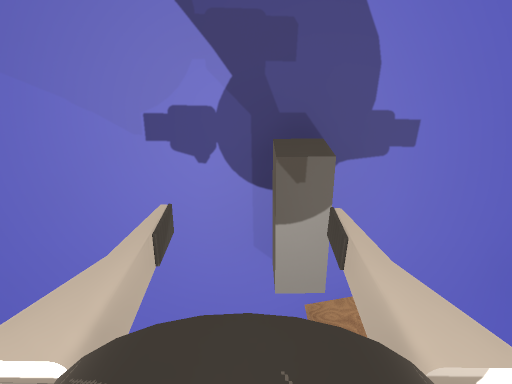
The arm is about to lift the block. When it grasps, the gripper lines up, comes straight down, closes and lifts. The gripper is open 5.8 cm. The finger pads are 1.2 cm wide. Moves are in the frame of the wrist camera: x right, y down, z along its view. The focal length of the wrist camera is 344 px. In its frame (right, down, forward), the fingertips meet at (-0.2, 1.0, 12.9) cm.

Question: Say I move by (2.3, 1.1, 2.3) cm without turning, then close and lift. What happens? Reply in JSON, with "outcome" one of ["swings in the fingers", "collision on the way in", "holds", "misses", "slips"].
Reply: {"outcome": "misses"}

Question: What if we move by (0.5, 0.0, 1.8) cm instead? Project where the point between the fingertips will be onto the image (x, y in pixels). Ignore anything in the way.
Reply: (264, 216)

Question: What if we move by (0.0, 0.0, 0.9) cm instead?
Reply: (250, 217)
